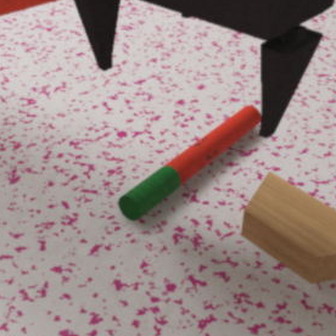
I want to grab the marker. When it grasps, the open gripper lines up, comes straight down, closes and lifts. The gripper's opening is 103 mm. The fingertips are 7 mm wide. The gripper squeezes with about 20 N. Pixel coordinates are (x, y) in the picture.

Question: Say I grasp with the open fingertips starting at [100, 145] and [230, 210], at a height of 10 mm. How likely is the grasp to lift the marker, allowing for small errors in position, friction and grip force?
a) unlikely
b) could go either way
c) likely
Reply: b
